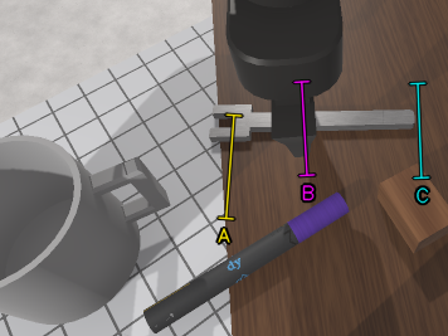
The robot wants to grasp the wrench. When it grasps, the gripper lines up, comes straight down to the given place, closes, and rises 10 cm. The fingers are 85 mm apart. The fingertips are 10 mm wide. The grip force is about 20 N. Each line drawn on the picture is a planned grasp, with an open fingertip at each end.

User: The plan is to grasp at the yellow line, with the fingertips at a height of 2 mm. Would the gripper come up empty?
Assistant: Yes
